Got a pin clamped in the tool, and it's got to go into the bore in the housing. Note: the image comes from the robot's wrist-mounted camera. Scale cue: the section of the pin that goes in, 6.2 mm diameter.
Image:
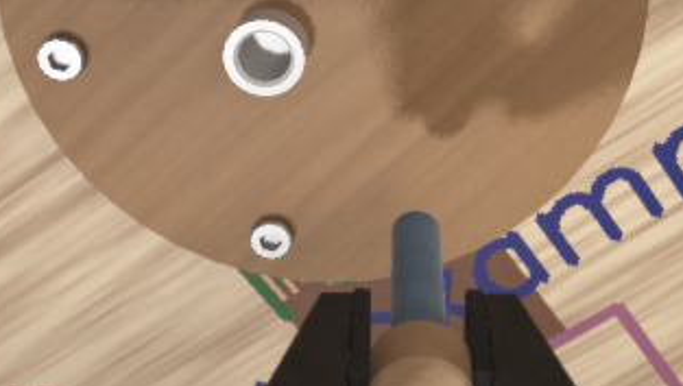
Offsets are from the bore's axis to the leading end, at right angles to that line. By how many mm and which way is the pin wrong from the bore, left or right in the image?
23 mm right
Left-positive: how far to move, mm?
23 mm
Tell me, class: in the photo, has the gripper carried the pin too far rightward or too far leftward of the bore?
It has carried it too far rightward.
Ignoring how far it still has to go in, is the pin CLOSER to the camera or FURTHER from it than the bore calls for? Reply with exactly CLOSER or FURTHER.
FURTHER
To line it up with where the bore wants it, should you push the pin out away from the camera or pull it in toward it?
Pull in
